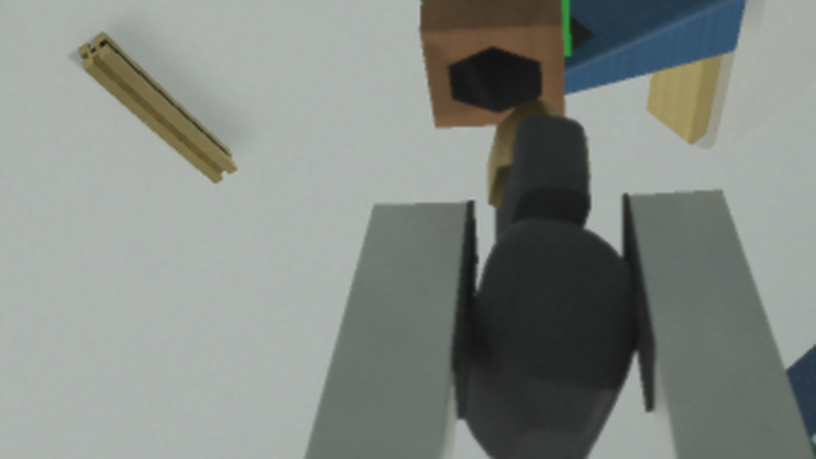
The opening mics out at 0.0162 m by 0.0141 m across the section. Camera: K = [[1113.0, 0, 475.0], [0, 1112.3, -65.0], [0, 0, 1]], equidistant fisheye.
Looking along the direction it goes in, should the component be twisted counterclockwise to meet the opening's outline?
Yes.

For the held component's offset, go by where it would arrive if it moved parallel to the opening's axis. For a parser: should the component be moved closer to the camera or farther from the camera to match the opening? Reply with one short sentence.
It should be moved closer to the camera.

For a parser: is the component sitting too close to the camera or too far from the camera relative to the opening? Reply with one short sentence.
It is too far from the camera.

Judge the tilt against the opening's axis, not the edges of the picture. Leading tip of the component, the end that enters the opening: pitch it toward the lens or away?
Toward the lens

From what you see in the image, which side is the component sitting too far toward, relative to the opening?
The right
